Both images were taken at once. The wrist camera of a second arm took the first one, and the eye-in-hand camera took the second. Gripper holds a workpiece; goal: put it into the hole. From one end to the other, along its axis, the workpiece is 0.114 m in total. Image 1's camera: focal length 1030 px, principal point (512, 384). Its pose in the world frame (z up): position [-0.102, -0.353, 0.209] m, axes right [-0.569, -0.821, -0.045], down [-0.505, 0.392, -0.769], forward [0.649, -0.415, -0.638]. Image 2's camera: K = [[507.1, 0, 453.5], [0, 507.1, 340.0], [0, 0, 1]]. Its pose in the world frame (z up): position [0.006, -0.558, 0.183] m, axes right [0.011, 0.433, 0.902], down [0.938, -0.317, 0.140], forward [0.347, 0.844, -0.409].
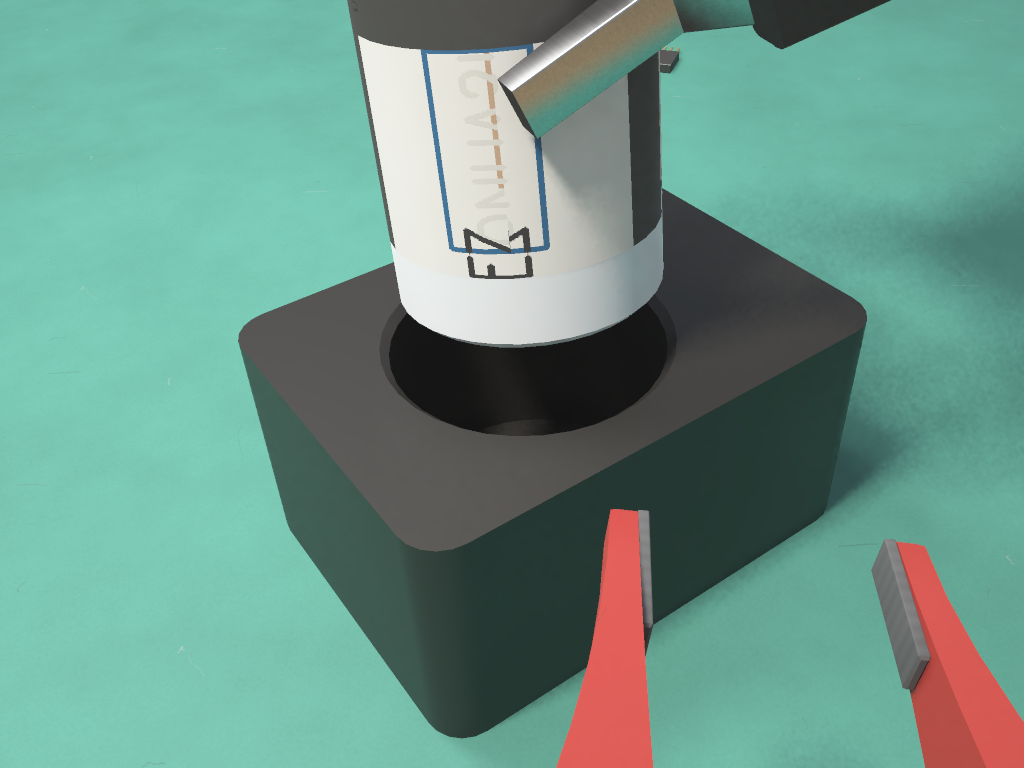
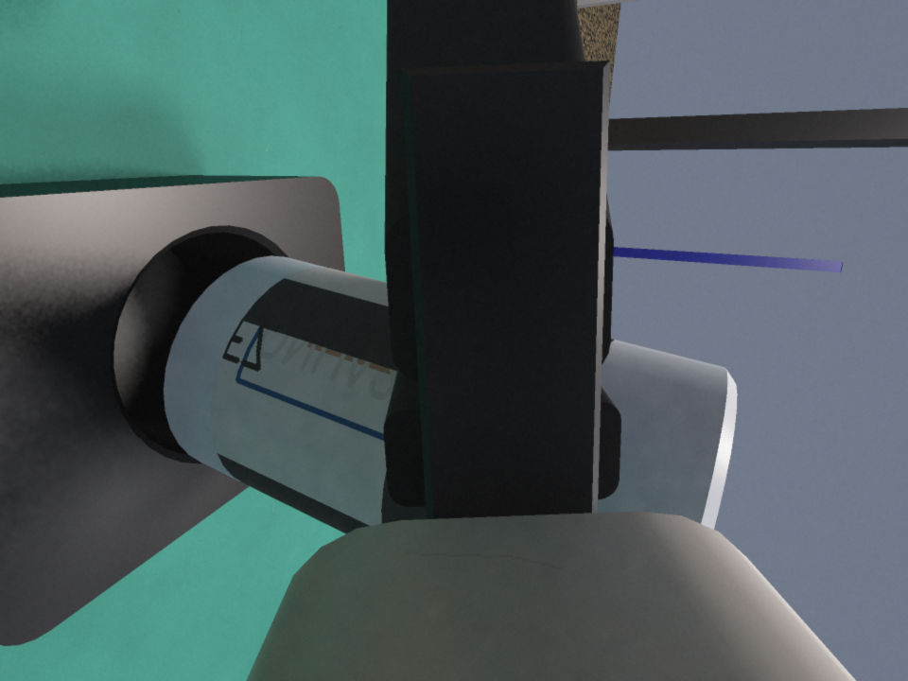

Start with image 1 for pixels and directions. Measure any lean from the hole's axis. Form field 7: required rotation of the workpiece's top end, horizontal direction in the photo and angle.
Right, 3°

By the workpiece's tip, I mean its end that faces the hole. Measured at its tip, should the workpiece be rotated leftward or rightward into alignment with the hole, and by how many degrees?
Leftward, 3°

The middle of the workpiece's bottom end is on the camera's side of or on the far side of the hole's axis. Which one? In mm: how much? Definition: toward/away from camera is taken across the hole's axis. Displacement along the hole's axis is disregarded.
far side, 2.8 mm

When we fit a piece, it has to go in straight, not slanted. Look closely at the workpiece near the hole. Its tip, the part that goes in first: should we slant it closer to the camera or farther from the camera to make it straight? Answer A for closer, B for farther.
B

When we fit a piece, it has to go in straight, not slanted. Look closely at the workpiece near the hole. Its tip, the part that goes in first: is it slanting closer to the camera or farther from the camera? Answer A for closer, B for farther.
A
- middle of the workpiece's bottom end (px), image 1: (531, 282)
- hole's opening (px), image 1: (527, 335)
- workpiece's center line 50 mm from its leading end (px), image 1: (509, 63)
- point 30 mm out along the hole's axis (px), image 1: (522, 224)
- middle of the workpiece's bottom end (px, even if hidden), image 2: (258, 360)
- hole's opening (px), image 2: (232, 345)
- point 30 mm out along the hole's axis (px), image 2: (312, 362)
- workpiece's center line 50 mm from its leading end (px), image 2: (411, 416)
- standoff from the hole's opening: 13.0 mm
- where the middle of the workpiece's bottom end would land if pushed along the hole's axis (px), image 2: (225, 353)
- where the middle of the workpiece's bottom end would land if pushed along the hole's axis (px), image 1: (532, 328)
